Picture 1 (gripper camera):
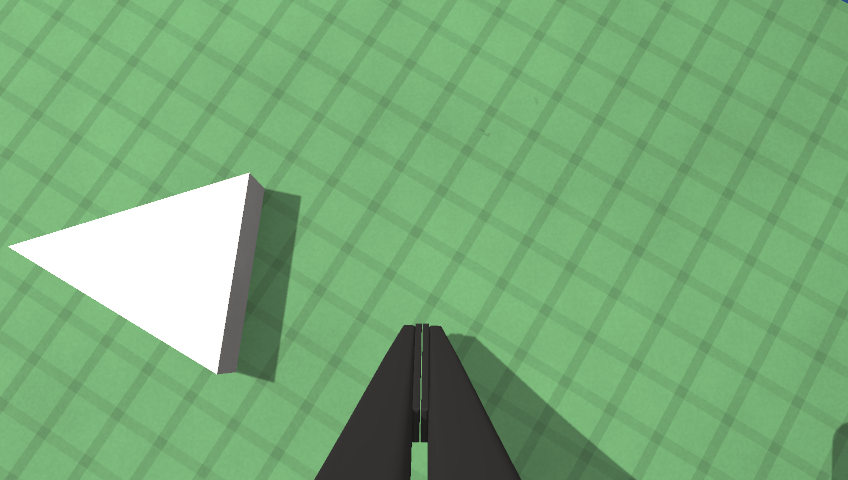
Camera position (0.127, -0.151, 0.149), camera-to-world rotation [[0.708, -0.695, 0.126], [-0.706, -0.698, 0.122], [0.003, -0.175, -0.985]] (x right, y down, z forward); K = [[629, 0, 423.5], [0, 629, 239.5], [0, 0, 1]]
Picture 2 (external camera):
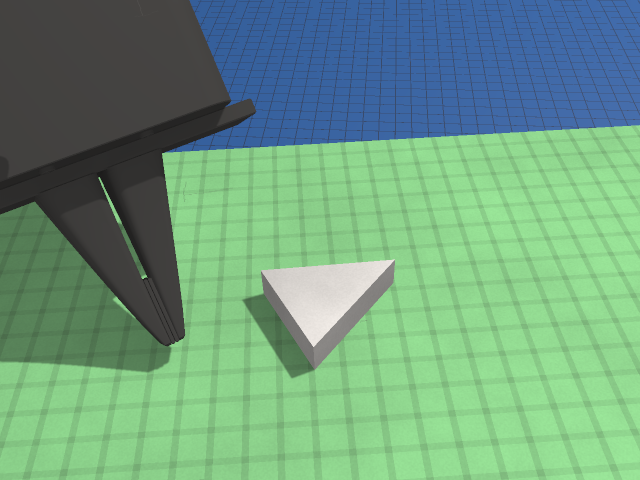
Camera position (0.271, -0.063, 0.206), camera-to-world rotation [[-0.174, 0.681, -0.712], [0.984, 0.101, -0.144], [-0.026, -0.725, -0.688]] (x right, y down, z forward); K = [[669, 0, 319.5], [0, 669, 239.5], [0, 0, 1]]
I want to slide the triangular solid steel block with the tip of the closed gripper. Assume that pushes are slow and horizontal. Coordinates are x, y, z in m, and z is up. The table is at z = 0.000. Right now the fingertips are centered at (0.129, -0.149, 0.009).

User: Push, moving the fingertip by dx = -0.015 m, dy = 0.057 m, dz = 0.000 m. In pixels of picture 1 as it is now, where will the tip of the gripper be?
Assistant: (198, 205)

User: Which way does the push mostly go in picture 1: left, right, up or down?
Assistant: left

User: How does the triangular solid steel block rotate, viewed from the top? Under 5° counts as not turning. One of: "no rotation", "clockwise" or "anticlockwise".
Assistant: anticlockwise

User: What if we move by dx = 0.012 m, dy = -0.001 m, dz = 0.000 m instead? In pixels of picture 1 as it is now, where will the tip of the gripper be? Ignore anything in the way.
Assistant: (462, 302)
